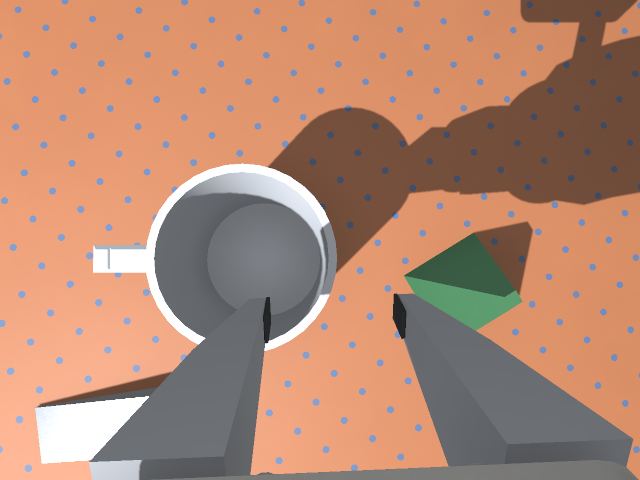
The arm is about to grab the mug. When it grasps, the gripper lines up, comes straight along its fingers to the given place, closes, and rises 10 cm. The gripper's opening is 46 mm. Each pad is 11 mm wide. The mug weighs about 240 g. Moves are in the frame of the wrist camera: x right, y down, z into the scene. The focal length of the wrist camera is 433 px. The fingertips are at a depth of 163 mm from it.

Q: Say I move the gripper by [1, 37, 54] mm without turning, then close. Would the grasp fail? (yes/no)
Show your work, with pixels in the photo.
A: Open fingertips: [285, 367] and [377, 363]
Their height above the table: 60 mm
Way in: clear.
Between the pads: nothing. They close 15 mm to the side of it.
Answer: yes

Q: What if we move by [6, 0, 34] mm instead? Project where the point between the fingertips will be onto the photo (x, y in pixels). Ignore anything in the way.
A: [342, 296]

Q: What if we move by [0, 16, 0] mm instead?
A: [332, 351]
